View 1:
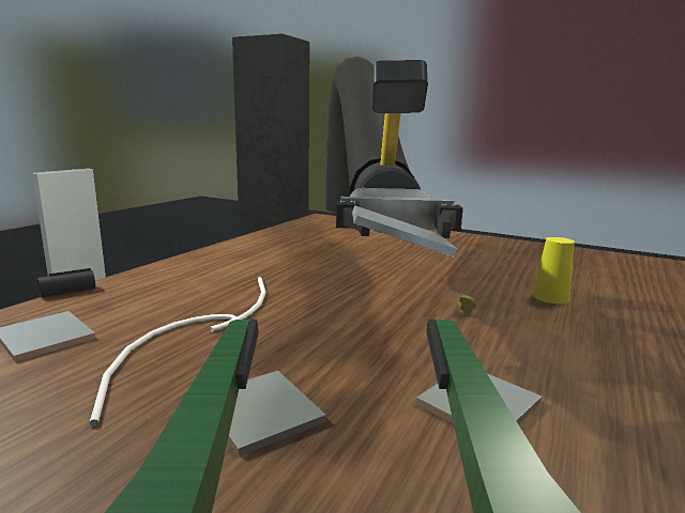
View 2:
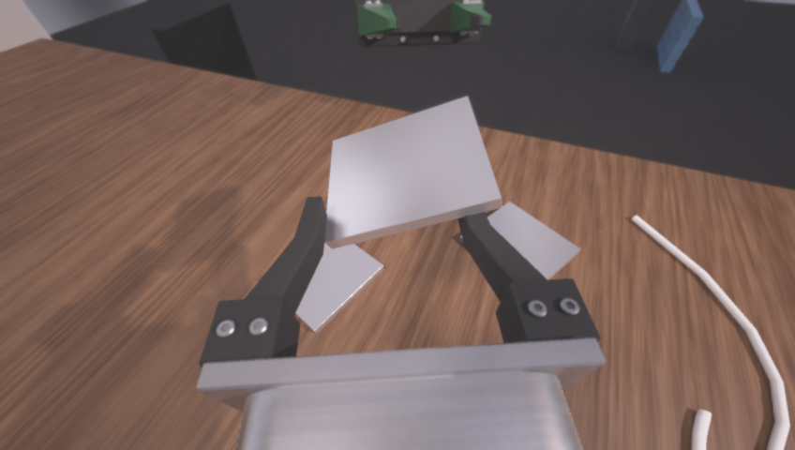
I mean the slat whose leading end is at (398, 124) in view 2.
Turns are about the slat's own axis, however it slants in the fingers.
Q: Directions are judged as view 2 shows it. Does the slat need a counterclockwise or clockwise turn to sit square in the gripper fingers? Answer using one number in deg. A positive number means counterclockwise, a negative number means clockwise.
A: -17.2

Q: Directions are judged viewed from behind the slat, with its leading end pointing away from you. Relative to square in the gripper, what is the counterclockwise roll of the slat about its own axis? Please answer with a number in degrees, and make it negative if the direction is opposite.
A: 17.2

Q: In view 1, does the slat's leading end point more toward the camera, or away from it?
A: Toward
